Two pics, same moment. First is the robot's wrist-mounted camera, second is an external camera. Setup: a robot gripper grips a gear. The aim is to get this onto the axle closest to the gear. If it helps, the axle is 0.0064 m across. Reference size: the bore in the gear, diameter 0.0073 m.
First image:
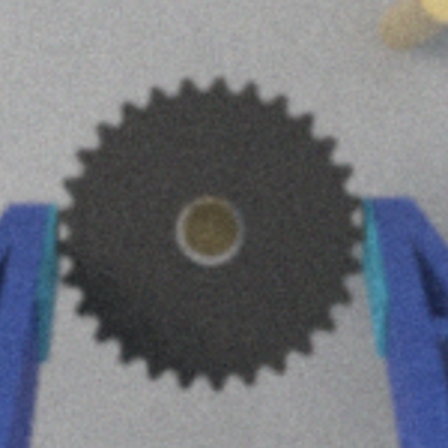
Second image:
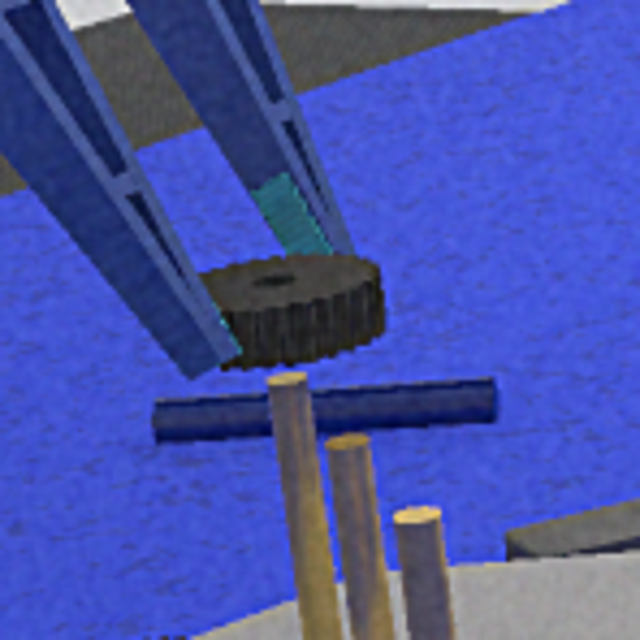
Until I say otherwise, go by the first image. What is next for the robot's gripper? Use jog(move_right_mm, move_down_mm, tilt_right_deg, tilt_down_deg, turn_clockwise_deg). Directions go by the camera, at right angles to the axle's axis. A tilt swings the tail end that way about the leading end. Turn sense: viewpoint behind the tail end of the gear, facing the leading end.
jog(0.0, 0.0, 0, 0, 0)
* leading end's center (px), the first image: (210, 231)
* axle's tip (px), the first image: (210, 229)
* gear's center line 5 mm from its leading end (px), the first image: (210, 232)
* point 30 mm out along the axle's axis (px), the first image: (210, 238)
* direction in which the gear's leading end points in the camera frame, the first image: [0.01, 0.03, 1.00]
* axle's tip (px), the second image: (286, 378)
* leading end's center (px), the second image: (281, 339)
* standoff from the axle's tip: 6.2 mm
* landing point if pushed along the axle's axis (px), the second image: (286, 378)
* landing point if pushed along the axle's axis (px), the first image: (210, 229)
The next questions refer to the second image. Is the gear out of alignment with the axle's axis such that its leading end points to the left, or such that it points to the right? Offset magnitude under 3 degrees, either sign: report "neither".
neither
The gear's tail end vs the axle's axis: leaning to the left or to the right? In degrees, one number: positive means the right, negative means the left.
0
